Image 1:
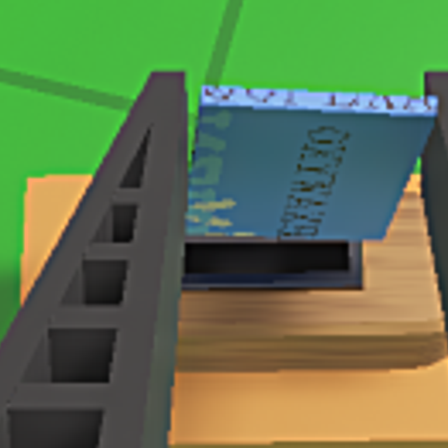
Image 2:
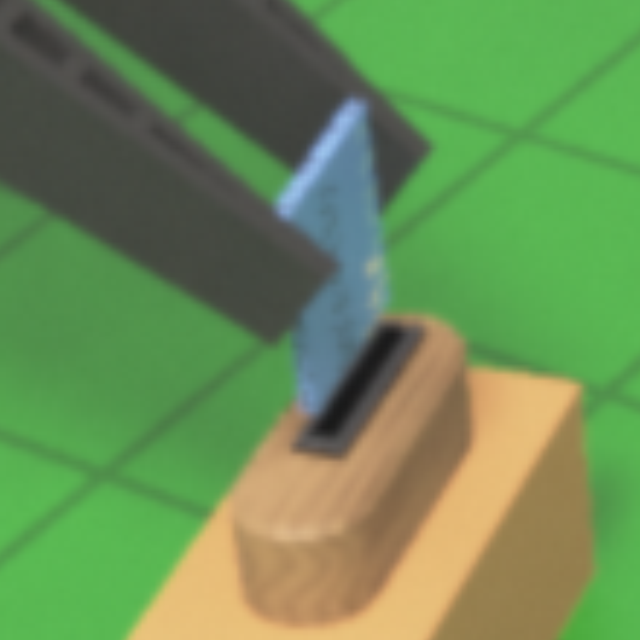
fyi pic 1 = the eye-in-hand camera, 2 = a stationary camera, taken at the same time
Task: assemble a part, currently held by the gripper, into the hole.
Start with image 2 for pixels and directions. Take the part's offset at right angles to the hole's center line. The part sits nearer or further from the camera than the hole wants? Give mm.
Nearer, 4.2 mm.
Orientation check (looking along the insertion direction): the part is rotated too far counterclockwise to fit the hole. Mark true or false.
False
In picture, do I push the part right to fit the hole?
Yes
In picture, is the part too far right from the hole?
No
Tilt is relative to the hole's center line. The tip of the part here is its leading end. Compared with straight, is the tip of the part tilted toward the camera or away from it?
The tip is tilted 4.1° away from the camera.
